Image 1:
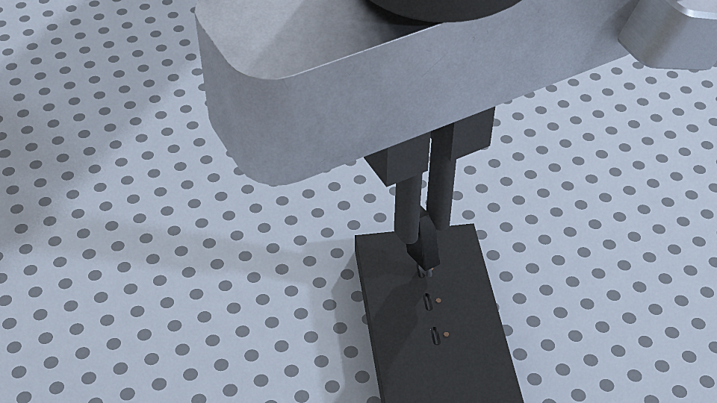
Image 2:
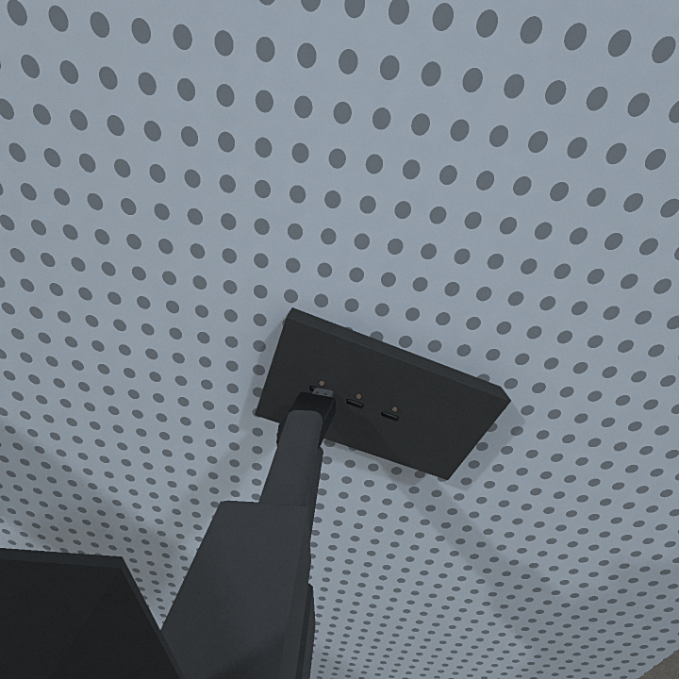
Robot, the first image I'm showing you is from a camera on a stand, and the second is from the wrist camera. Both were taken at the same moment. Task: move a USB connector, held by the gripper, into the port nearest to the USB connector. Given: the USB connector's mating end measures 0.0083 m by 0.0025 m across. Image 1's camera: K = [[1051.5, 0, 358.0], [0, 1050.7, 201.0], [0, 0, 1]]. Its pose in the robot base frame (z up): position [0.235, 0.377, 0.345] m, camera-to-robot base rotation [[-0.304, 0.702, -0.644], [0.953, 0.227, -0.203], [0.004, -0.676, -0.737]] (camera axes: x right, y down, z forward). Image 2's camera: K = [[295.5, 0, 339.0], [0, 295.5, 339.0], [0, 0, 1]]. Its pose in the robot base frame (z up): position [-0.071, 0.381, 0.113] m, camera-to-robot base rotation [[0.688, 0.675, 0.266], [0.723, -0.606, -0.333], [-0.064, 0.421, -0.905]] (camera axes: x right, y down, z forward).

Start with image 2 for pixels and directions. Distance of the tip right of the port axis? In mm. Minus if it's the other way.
2.4

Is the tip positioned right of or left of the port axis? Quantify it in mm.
Right, 2.4 mm

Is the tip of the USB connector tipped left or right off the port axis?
Right

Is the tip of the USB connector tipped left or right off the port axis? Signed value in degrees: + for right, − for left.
12

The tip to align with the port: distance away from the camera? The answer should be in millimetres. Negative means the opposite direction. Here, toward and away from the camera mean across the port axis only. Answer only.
1.2

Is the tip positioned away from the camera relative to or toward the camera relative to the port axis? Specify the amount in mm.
Toward, 1.2 mm

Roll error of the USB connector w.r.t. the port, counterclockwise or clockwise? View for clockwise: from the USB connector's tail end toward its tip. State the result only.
Counterclockwise
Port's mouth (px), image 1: [420, 269]
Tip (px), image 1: [425, 271]
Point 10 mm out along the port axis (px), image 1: [421, 254]
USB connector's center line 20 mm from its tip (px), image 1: [420, 233]
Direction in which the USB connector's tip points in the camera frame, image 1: [0.14, 0.79, 0.60]
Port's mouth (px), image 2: [318, 390]
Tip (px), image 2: [324, 391]
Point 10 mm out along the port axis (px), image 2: [315, 405]
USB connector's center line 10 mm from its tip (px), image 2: [315, 406]
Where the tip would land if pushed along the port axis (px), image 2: [324, 389]
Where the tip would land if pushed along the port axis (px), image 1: [425, 273]

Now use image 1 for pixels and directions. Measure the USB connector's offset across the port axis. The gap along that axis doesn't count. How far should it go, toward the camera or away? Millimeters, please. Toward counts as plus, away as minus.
-1.7 mm
